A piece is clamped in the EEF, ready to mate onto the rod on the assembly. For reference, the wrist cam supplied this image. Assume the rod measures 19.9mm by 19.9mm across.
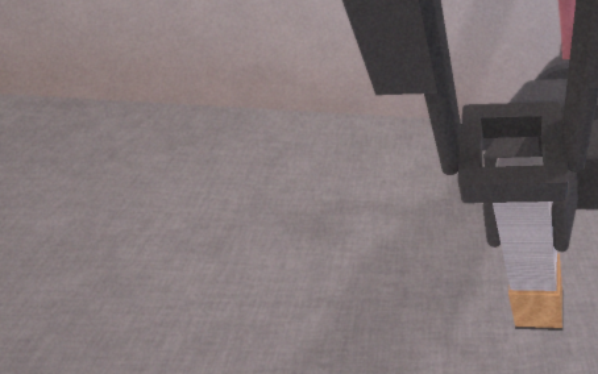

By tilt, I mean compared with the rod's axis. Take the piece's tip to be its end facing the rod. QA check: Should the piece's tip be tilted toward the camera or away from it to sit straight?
The tip should be tilted 12.1° toward the camera.

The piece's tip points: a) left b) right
a

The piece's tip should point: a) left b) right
b

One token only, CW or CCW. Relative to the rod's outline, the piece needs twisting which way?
CW

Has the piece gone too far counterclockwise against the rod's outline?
Yes

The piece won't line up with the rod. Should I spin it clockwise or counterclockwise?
Spin it 5.0° clockwise.

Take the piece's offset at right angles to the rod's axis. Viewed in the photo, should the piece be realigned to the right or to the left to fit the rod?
Right

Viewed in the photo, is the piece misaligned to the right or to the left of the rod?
Left
